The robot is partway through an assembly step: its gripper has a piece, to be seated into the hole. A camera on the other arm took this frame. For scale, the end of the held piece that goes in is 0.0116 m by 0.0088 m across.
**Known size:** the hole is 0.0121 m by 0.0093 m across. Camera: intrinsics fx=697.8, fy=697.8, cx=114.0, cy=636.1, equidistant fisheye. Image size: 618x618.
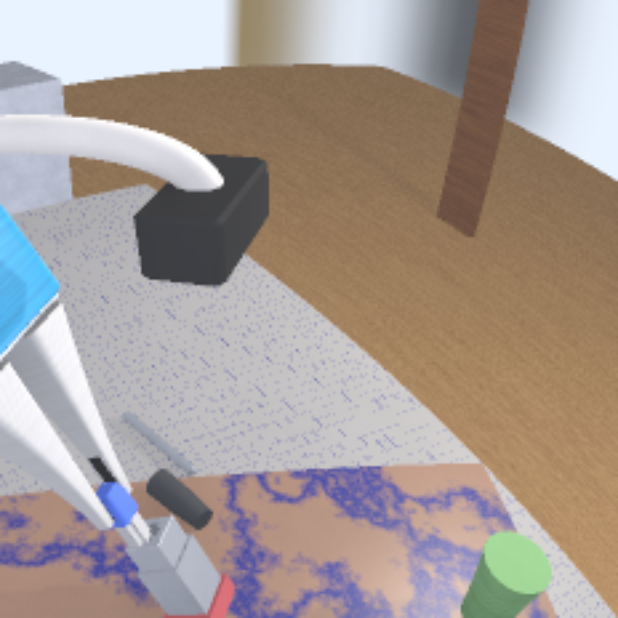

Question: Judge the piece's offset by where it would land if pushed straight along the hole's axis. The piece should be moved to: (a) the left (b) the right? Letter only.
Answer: b
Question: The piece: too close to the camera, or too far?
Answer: Too close
